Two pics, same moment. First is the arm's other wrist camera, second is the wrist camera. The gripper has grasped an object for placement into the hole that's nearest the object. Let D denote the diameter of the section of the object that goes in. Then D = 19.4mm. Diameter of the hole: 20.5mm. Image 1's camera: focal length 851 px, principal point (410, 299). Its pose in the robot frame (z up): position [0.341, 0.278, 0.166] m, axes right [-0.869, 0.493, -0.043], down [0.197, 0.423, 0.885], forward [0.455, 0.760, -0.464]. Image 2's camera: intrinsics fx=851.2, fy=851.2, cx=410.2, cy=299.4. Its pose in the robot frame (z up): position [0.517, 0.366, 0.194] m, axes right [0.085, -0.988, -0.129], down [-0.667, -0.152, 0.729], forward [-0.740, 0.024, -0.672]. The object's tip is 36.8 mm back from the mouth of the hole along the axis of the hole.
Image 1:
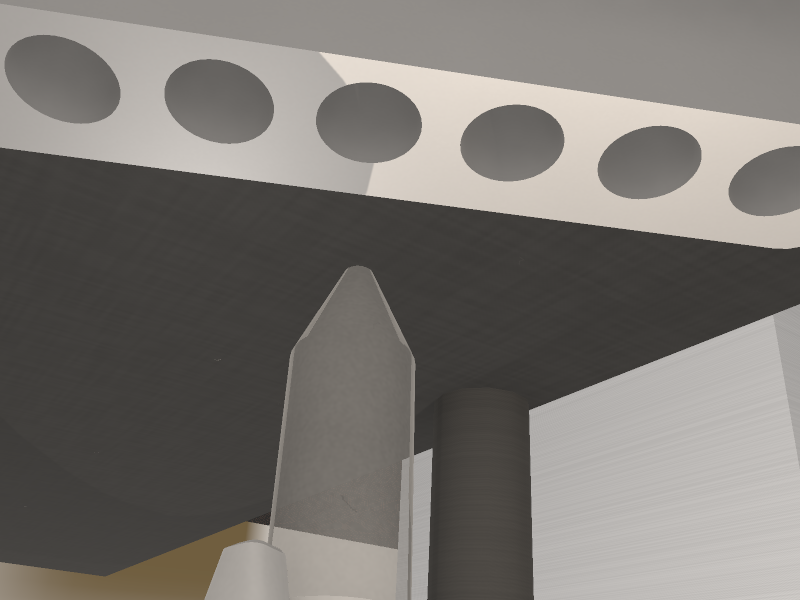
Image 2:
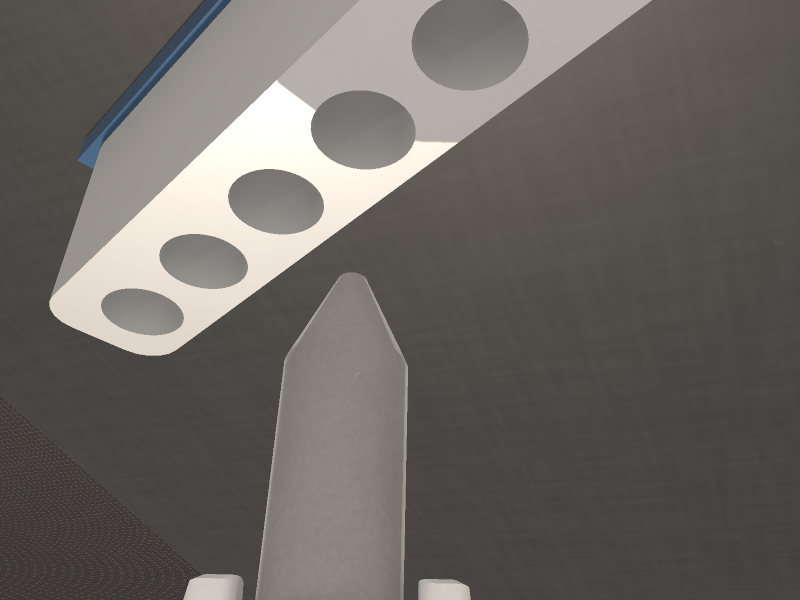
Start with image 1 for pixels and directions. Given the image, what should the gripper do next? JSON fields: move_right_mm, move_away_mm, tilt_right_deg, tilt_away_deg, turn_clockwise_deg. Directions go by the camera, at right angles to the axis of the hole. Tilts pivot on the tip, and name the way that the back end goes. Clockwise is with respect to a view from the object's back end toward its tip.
{"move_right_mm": 0.0, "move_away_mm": 0.0, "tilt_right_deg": 0, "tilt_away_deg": 0, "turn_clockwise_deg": 0}
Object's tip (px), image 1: (358, 274)
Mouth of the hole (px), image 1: (369, 124)
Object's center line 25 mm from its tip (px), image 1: (349, 405)
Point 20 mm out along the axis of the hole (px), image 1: (363, 200)
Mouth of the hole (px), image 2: (363, 131)
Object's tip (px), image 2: (352, 281)
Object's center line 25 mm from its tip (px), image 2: (343, 411)
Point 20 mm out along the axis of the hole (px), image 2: (357, 207)
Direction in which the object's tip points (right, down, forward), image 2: [0.02, -0.80, 0.59]
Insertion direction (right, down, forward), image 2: [0.02, -0.80, 0.59]
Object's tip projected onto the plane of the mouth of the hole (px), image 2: (363, 131)
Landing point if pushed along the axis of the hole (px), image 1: (368, 124)
